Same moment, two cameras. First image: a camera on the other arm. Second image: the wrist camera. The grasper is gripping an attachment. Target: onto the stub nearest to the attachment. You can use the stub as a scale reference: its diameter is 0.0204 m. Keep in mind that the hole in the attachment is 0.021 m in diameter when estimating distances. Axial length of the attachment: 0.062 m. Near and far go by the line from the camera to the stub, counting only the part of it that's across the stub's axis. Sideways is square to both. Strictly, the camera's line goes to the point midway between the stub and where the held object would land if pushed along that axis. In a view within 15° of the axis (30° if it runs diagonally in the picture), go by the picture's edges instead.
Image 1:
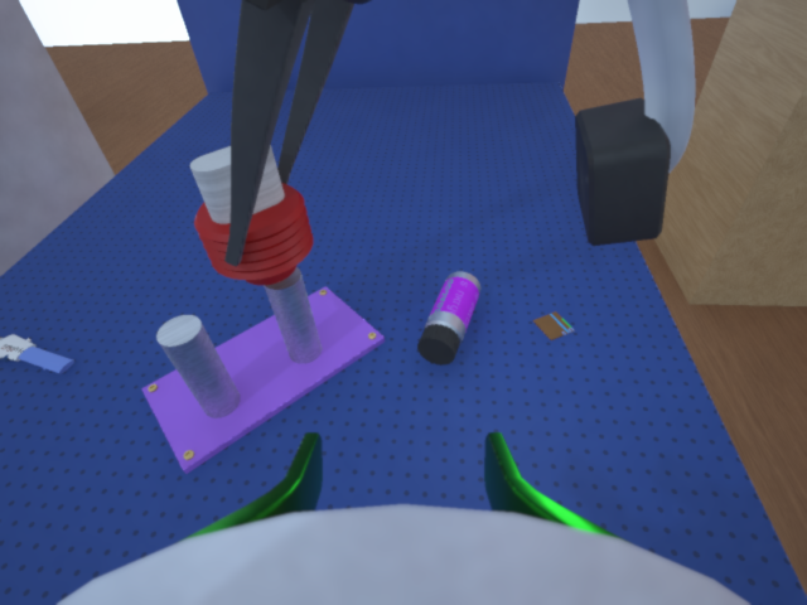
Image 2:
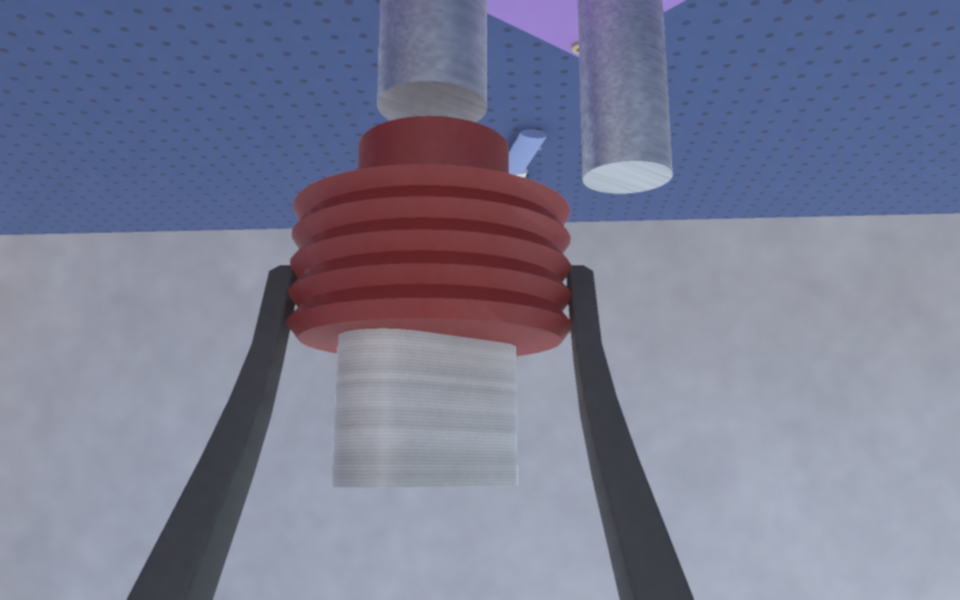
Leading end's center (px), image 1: (269, 267)
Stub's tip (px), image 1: (281, 276)
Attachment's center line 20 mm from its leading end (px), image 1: (259, 236)
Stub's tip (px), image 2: (432, 107)
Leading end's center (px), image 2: (434, 148)
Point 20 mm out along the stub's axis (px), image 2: (430, 210)
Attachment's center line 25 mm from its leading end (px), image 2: (432, 275)
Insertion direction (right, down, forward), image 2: [0.00, -0.98, 0.22]
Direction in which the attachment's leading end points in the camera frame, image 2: [0.00, -0.98, 0.22]
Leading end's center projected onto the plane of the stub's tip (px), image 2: (434, 119)
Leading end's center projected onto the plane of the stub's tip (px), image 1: (272, 276)
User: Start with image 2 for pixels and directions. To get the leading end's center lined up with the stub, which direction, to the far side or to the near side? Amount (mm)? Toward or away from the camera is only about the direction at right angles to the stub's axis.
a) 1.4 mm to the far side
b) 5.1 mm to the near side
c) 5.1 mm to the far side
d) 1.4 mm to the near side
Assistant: b
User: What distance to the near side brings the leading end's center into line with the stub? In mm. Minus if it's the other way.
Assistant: 5.1
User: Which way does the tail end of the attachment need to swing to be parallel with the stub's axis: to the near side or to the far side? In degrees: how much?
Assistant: 0°
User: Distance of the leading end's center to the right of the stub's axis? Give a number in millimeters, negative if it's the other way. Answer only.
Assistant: 0.5
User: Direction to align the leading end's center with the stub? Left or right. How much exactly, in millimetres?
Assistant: 0.5 mm left
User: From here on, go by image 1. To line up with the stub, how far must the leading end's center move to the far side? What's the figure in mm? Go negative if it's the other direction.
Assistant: -2.6
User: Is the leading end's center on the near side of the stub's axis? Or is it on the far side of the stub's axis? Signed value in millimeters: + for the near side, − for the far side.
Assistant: -2.6
